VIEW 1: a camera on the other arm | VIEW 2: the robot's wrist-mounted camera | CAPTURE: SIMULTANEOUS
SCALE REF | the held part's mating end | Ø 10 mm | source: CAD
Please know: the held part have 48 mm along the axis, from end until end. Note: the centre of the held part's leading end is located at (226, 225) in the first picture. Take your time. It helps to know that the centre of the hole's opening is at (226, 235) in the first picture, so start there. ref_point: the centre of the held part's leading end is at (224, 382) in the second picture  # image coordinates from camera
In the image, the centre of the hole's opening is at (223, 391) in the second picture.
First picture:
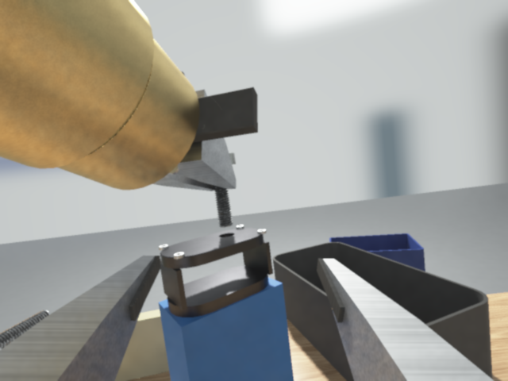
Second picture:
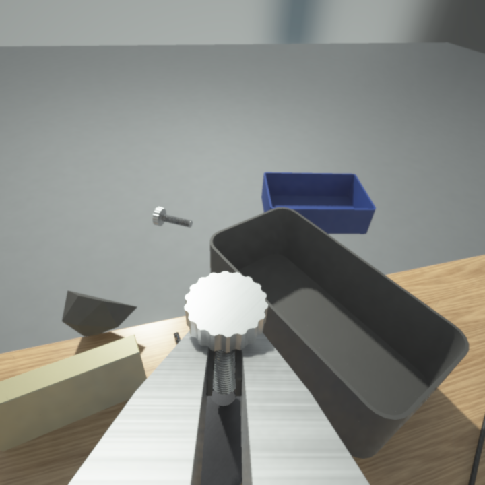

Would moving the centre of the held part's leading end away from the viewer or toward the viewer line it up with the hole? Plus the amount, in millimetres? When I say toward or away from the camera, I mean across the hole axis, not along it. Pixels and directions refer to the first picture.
0 mm

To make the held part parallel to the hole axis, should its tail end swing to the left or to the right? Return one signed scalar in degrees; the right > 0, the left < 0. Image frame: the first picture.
0

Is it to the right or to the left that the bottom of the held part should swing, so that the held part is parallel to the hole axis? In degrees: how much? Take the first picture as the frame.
0 degrees

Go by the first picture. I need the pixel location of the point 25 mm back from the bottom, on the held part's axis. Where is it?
(221, 189)

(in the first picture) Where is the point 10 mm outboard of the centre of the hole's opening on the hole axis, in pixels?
(224, 220)

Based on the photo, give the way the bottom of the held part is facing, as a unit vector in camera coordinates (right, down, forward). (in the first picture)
[0.12, 0.99, 0.09]

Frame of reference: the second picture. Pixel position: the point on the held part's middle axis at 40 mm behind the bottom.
(226, 318)

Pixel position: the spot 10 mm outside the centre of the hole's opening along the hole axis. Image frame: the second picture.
(223, 378)

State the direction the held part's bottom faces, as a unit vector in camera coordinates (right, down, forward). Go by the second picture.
[-0.05, 0.76, 0.65]

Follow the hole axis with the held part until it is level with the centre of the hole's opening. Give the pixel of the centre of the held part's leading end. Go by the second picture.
(224, 390)

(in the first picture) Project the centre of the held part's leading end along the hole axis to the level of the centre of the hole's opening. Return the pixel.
(227, 234)

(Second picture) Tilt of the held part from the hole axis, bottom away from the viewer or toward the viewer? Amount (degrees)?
0 degrees
